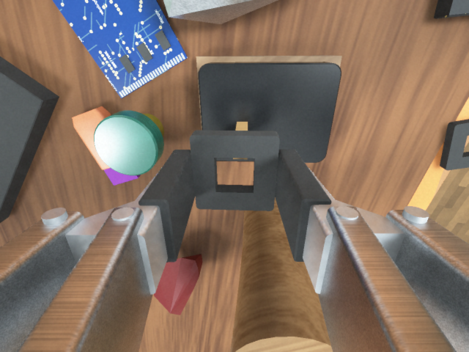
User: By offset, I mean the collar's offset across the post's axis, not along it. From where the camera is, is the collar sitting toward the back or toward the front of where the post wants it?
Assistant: back
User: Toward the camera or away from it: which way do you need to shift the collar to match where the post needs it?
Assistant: Toward
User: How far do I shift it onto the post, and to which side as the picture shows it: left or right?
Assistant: 1.4 mm to the right
